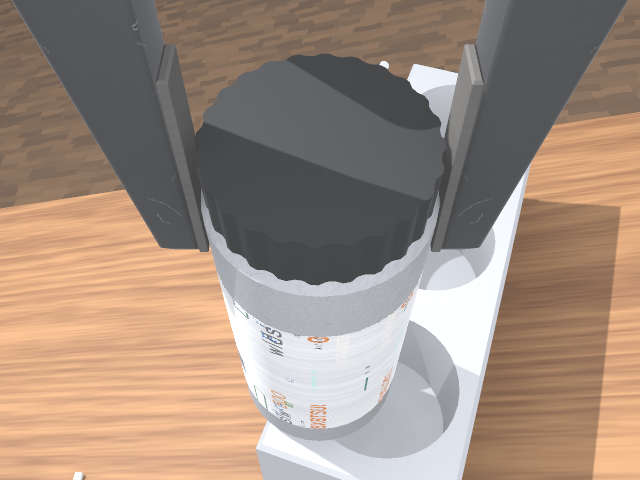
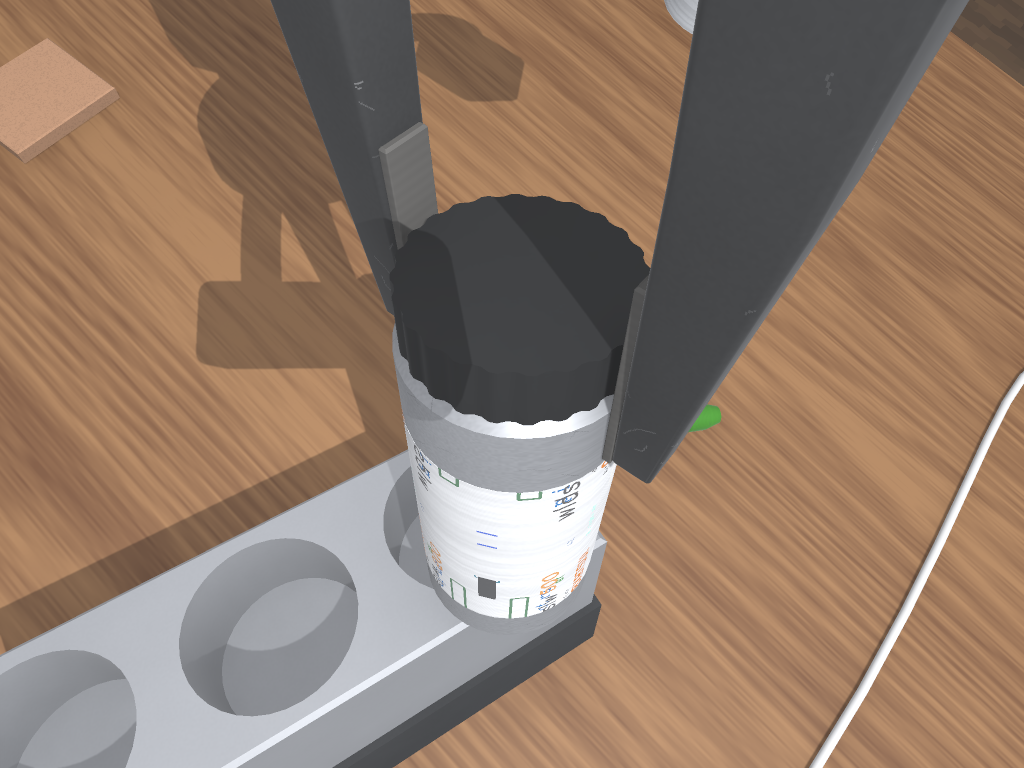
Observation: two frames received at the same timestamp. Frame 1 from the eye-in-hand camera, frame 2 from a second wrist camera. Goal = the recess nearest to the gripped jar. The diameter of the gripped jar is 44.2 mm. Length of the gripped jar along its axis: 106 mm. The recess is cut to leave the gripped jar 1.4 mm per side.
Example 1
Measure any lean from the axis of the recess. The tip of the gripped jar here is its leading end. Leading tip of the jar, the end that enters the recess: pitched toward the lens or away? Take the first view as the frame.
Away
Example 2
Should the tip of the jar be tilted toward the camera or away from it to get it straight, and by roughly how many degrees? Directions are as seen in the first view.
Toward the camera, 4°
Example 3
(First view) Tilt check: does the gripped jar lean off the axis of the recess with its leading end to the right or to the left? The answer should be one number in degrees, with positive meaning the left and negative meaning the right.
1
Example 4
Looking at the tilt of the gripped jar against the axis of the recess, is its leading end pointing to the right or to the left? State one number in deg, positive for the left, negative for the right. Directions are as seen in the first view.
1
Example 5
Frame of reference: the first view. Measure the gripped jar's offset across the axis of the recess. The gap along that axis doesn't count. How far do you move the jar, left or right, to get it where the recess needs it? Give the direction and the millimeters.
19 mm right
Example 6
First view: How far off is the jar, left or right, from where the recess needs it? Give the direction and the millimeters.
19 mm left
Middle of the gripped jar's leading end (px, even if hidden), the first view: (319,369)
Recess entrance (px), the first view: (382,381)
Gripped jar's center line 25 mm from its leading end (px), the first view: (319,336)
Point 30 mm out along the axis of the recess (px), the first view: (390,335)
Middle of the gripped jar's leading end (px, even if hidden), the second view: (507,557)
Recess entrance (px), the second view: (463,514)
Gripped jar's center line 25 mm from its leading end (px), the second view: (509,515)
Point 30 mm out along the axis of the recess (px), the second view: (455,464)
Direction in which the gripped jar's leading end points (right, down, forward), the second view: [-0.04, 0.62, 0.78]
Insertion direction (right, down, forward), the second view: [0.00, 0.58, 0.81]
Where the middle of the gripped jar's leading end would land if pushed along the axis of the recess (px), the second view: (507,560)
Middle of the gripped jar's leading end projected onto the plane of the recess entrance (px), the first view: (319,372)
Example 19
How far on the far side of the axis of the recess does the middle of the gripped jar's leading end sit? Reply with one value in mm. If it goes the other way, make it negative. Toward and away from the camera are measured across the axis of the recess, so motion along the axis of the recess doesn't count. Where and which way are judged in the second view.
-16
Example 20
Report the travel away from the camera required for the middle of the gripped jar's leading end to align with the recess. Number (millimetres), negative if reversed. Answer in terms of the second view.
16
